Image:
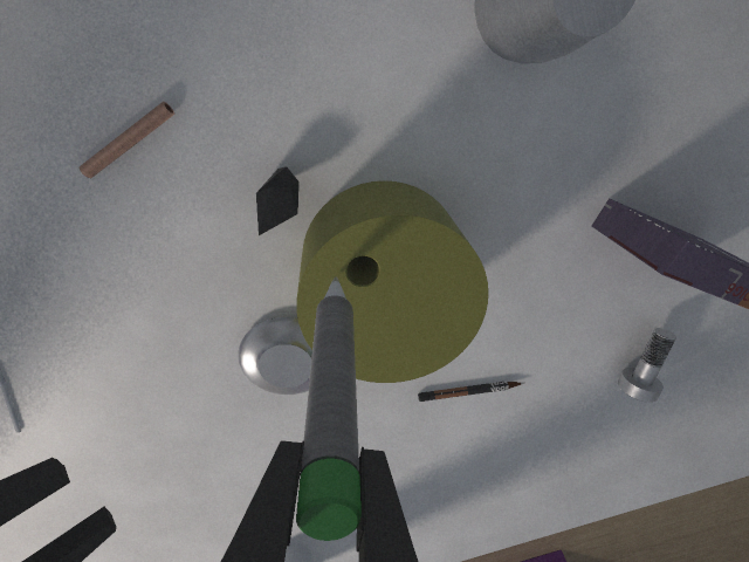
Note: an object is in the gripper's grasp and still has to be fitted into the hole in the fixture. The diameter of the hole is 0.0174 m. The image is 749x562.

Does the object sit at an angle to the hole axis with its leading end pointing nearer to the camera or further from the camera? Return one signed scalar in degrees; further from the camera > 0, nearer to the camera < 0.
0
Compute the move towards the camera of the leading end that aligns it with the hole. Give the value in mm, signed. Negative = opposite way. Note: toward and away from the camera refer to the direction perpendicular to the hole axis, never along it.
+1.2
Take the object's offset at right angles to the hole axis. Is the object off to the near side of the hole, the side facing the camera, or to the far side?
far
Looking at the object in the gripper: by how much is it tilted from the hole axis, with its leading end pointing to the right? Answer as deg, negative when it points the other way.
+2
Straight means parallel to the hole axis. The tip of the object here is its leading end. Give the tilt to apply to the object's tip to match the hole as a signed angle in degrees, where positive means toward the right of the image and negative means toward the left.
-2°
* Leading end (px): [335, 278]
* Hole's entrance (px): [363, 271]
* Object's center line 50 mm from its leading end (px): [334, 330]
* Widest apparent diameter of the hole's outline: 33 px
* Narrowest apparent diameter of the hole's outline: 29 px
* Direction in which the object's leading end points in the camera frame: [-0.06, -0.46, 0.89]
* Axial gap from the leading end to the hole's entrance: 2.0 mm
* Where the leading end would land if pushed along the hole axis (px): [335, 276]
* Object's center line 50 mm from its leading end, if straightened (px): [337, 330]
